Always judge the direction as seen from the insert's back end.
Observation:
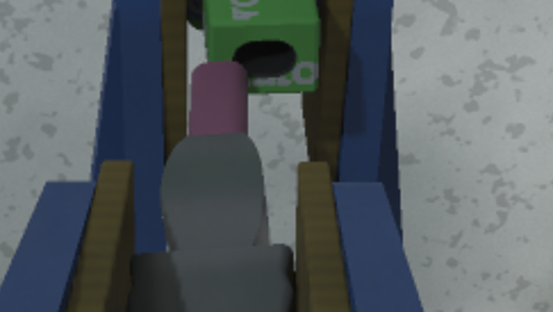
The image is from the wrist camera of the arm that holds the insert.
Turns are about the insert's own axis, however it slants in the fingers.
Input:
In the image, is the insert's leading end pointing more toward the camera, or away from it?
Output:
Away
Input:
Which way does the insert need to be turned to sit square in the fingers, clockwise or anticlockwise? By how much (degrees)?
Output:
6° clockwise
